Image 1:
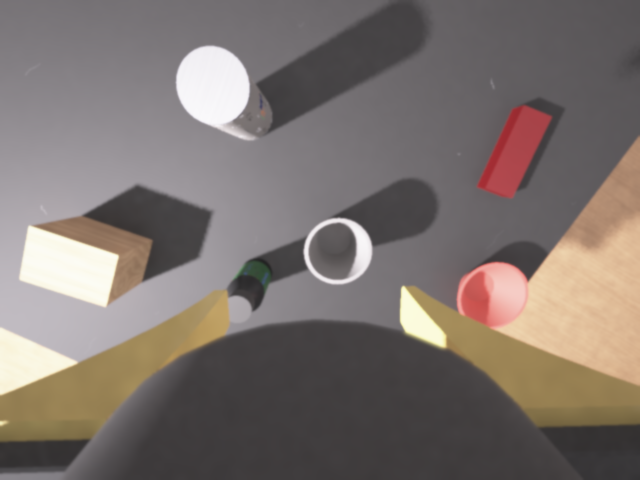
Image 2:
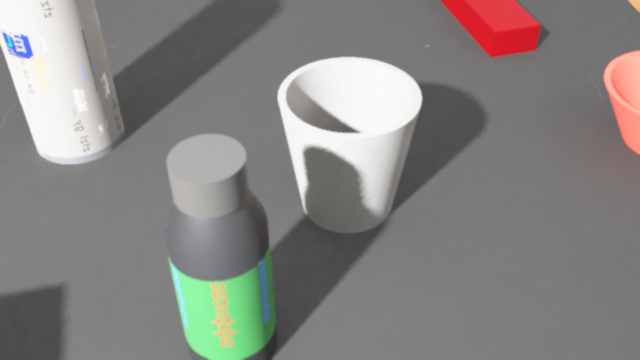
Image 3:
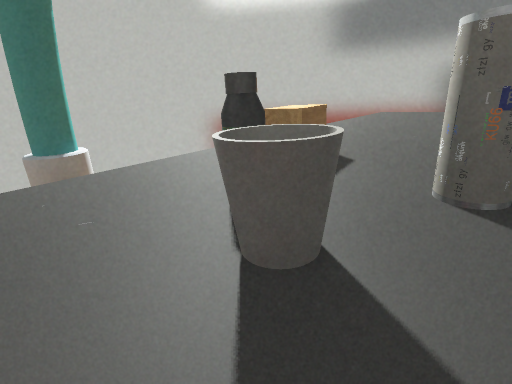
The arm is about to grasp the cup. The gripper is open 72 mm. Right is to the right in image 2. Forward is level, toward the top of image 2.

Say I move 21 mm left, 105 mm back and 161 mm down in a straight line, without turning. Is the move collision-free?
Yes
